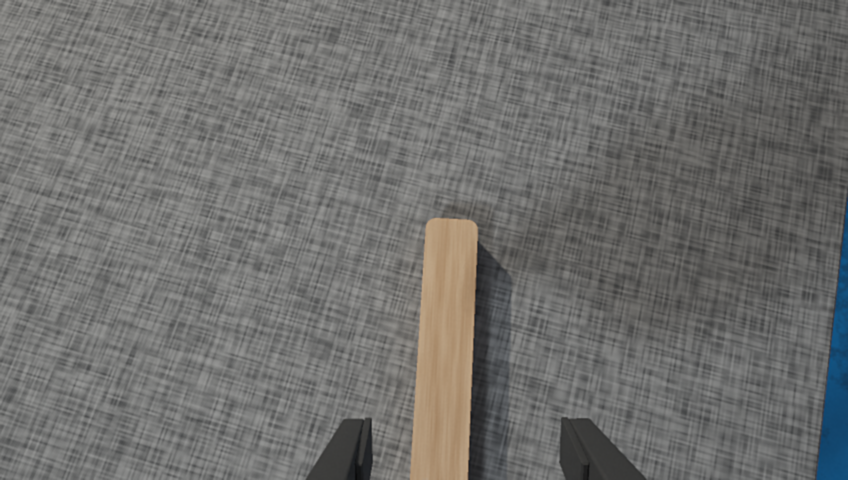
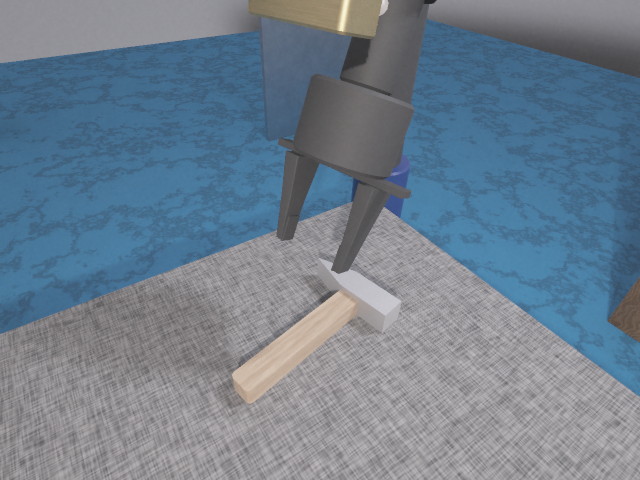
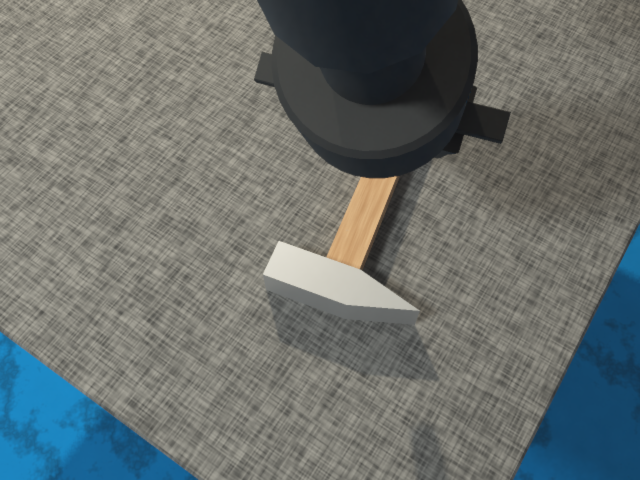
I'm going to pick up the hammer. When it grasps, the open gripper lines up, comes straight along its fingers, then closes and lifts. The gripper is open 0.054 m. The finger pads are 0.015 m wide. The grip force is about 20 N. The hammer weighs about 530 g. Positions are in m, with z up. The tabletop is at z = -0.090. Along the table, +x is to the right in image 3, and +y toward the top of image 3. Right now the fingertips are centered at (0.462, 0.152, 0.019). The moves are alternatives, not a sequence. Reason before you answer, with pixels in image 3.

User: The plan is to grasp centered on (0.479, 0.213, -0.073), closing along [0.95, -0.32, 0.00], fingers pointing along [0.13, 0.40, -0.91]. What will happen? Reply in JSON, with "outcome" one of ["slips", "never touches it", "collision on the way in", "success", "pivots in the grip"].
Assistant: Open fingertips: (359, 130) and (427, 148)
Their height above the table: 0.017 m
Way in: clear.
The fingers overlap it by 0.007 m from their tips.
Width at the pads: 0.024 m
Once gripped, the pads press on it head-on.
Weight: about 530 g
Center of mass: (333, 277)
That's more twist than the pads can resist.
Answer: {"outcome": "pivots in the grip"}

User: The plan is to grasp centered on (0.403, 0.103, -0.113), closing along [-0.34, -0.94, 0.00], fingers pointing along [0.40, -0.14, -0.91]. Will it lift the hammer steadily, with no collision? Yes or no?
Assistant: Open fingertips: (280, 324) and (306, 261)
Their height above the table: -0.023 m
Way in: a finger hits the table at (253, 307).
Answer: No
